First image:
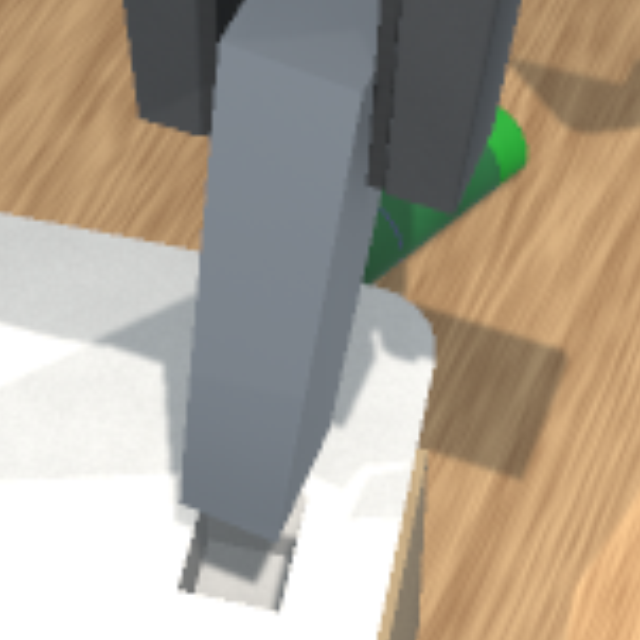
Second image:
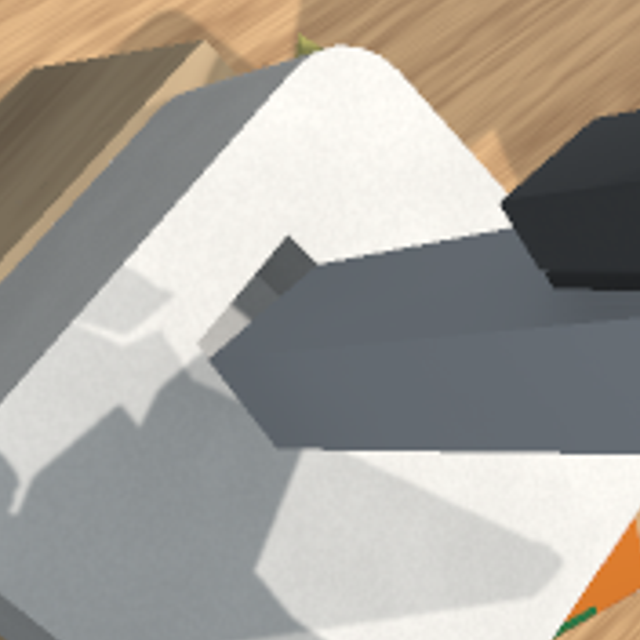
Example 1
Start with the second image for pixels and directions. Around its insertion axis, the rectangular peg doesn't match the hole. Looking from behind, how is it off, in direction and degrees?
Clockwise by 10°
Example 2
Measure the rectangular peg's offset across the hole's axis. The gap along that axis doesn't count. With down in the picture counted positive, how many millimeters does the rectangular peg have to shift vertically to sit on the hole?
-3.4 mm
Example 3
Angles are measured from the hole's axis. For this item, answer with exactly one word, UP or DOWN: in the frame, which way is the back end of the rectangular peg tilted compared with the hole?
UP
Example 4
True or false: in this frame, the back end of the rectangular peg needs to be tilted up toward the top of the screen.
False
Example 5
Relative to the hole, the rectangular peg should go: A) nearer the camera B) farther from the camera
B
